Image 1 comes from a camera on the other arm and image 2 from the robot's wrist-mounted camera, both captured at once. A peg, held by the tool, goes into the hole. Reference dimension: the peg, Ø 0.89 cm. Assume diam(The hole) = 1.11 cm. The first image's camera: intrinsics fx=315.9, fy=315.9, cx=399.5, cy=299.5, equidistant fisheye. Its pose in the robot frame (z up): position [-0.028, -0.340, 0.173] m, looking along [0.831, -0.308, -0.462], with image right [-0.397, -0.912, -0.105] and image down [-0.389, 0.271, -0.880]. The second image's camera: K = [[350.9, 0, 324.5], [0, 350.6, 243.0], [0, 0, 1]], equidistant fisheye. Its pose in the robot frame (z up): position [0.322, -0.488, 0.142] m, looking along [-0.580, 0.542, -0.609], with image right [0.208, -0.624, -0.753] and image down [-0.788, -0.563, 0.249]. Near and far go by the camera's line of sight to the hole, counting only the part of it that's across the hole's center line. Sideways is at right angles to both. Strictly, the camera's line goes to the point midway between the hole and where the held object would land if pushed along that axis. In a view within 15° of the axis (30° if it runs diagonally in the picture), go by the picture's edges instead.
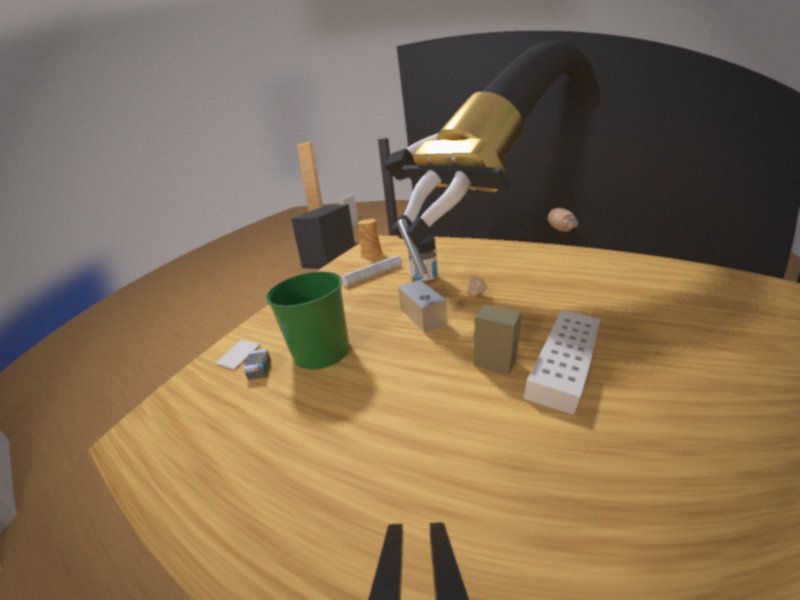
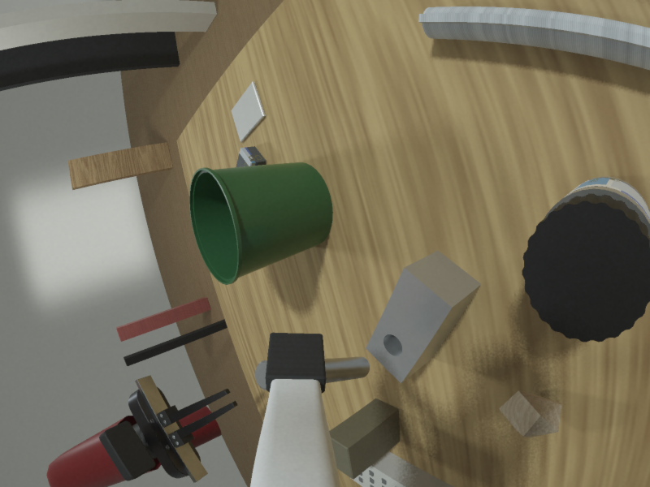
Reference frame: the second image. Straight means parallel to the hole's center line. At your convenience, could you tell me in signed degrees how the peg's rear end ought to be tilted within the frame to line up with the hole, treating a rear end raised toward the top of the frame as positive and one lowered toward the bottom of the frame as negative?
-14°
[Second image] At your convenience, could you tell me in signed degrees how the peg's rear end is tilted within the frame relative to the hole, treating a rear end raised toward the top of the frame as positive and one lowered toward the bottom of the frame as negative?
+14°
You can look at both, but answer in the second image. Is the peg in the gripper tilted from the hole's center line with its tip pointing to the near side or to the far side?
far side
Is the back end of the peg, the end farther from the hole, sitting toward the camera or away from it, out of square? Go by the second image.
Toward the camera
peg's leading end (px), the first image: [423, 275]
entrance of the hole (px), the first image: [425, 297]
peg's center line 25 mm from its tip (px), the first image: [412, 249]
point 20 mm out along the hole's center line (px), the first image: [423, 277]
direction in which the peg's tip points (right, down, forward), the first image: [0.38, 0.93, 0.03]
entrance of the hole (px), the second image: [392, 345]
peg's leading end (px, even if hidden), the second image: [361, 367]
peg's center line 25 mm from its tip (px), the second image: [323, 371]
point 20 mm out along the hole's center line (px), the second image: [362, 365]
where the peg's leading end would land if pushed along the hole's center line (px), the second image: [394, 344]
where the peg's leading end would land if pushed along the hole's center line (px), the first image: [425, 296]
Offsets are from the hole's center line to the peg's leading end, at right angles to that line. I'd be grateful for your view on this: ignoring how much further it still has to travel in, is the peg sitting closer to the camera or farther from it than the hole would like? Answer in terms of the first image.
farther
